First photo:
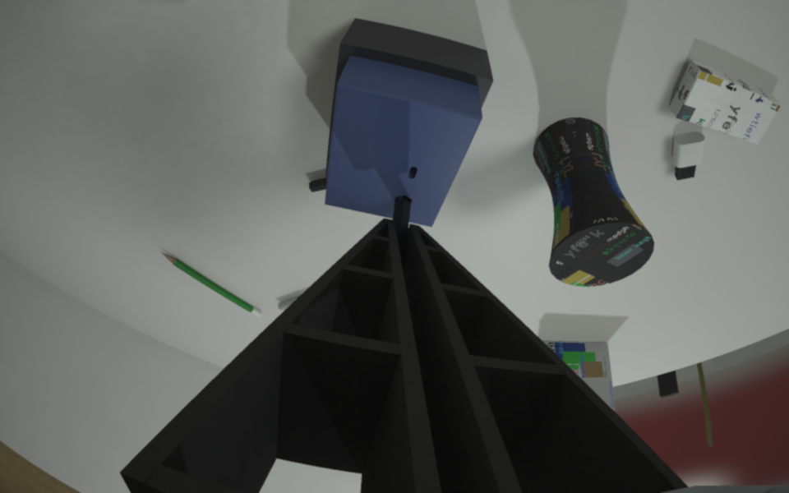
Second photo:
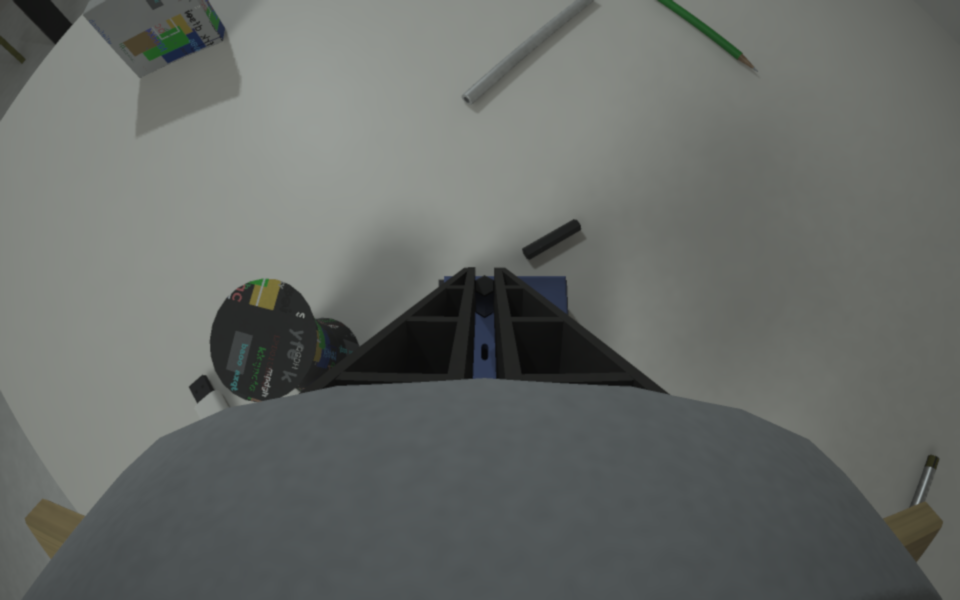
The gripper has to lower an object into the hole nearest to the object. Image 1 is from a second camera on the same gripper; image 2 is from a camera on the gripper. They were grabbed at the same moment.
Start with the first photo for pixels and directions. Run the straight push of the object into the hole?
Yes. It's lined up and straight, so slide it straight in.
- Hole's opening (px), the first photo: x=403, y=201
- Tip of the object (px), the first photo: x=402, y=203
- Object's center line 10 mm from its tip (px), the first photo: x=400, y=222
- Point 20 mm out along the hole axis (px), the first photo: x=398, y=240
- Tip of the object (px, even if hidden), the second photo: x=484, y=307
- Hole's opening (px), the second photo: x=484, y=308
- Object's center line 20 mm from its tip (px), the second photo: x=484, y=295
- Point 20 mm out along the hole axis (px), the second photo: x=484, y=296
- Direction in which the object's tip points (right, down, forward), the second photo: [0.01, 0.22, 0.98]
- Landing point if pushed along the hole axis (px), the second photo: x=484, y=308
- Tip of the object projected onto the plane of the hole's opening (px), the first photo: x=402, y=201

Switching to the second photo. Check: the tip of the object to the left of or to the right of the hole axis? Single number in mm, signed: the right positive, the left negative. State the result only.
0.1
